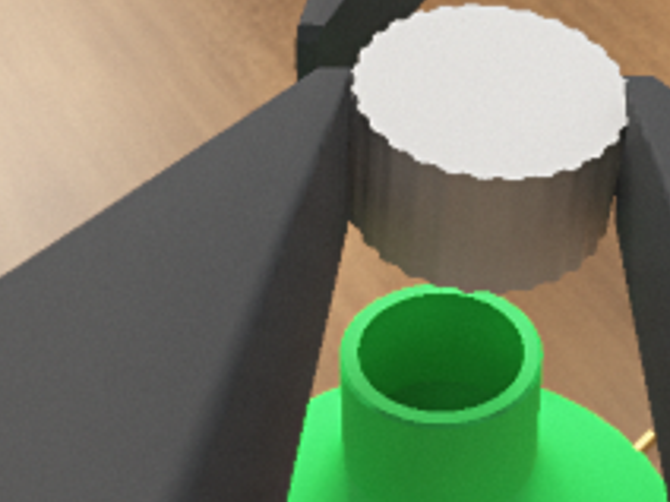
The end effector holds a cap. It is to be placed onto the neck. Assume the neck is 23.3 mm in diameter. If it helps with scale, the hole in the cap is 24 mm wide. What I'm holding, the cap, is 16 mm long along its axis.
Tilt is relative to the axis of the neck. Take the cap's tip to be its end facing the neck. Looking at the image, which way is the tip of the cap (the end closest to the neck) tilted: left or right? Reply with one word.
left
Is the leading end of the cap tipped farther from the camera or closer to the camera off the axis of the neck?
farther
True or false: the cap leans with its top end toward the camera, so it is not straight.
True
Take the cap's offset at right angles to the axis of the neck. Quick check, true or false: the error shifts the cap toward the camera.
False
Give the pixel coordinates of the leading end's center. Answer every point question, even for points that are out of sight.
[477, 198]
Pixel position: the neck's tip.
[441, 350]
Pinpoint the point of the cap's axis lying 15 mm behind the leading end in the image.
[491, 90]
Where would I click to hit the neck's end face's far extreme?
[443, 283]
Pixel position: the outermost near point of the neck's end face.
[438, 423]
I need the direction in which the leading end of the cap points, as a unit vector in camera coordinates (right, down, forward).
[-0.10, 0.80, 0.59]
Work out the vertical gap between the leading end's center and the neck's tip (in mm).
20.1 mm
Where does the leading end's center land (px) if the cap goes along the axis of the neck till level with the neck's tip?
[473, 334]
